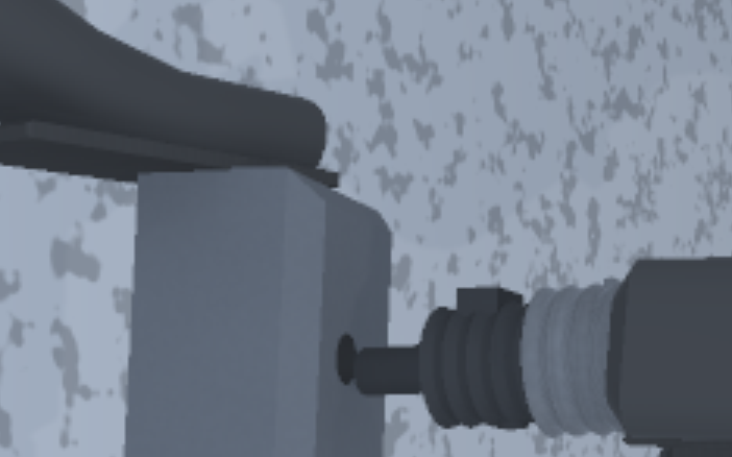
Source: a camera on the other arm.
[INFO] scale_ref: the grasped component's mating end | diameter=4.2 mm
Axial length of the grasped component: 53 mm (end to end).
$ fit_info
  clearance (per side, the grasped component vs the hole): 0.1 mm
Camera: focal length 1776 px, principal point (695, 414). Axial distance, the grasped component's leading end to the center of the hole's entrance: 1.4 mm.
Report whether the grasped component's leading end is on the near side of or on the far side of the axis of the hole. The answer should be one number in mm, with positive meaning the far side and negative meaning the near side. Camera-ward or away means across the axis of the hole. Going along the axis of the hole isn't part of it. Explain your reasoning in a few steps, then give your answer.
Tip at (364, 372), hole at (346, 359)
Gap along the axis ≈ 1.4 mm
Pushed straight in, it lands at (349, 371)
Its miss has a component of 2.9 px to the far side
Scale that way ≈ 4.58 px/mm
Offset = 2.9 / 4.58 = 0.6 mm
Answer: +0.6
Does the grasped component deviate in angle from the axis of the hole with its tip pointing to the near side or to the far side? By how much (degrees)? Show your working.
Tip at (364, 372)
20 mm back along its center line: (579, 361)
If it were straight, that would be at (586, 374)
The difference has a component of 6.2 px to the near side
At about 3.19 px/mm, that's 6.2 / 3.19 = 1.9 mm
Its back end leans asin(1.9 / 20) = 5° that way, so its tip points to the far side
Answer: 5° to the far side
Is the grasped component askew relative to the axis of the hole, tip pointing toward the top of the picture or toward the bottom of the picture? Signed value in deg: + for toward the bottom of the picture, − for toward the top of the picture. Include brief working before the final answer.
Tip at (364, 372)
20 mm back along its center line: (579, 361)
If it were straight, that would be at (586, 374)
The difference has a component of 13.7 px toward the top of the picture
At about 11.91 px/mm, that's 13.7 / 11.91 = 1.2 mm
Its back end leans asin(1.2 / 20) = 3° that way, so its tip points toward the bottom of the picture
Answer: +3
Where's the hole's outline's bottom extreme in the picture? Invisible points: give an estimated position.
(346, 384)
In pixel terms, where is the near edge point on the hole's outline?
(336, 358)
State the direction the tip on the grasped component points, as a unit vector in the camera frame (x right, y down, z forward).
[-0.95, 0.04, 0.30]
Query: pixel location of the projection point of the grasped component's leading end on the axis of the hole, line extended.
(361, 359)
